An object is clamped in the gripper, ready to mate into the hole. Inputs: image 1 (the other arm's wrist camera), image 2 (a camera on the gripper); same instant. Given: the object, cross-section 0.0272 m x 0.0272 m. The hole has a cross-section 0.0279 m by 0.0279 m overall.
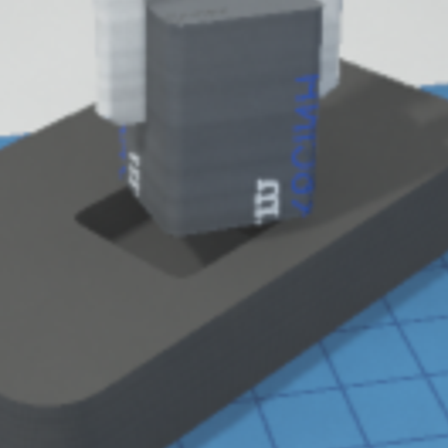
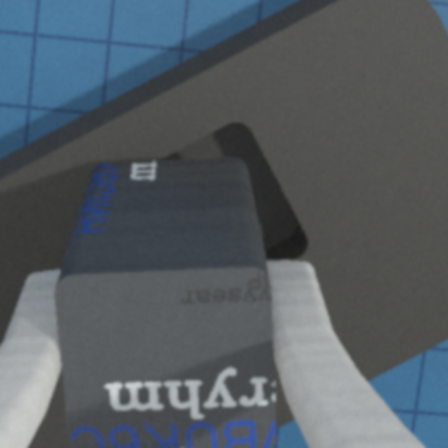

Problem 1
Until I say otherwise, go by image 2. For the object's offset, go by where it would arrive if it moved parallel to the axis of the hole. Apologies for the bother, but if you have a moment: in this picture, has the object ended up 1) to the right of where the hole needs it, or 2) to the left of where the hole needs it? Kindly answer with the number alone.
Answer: 2
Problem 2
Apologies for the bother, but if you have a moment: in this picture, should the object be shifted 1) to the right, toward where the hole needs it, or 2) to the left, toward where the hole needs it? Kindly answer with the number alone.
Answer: 1
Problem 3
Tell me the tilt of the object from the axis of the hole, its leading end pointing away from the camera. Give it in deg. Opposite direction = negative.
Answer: -4.8
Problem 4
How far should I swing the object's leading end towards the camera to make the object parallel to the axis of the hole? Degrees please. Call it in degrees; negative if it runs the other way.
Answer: -4.8
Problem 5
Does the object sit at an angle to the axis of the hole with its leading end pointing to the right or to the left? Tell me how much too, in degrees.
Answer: right, 4.6 degrees
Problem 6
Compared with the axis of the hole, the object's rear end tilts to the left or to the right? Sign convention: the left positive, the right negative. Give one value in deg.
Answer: 4.6
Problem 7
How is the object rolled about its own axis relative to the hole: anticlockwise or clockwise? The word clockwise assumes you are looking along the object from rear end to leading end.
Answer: clockwise
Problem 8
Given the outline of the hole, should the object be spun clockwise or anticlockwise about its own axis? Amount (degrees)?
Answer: anticlockwise, 24.7 degrees
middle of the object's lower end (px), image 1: (214, 191)
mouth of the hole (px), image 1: (180, 215)
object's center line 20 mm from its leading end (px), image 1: (216, 86)
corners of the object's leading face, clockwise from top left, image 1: (116, 171), (254, 151), (319, 213), (169, 238)
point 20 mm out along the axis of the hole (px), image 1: (177, 116)
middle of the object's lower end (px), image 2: (172, 233)
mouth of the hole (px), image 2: (209, 220)
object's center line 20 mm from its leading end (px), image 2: (169, 295)
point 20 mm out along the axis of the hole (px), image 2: (222, 266)
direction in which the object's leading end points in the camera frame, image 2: [0.02, -0.22, 0.98]
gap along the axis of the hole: 3 mm
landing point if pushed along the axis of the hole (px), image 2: (171, 228)
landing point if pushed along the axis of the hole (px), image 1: (214, 204)
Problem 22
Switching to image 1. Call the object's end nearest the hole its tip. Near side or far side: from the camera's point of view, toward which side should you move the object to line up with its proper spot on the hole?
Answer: Near side
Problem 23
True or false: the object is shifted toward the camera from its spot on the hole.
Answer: False
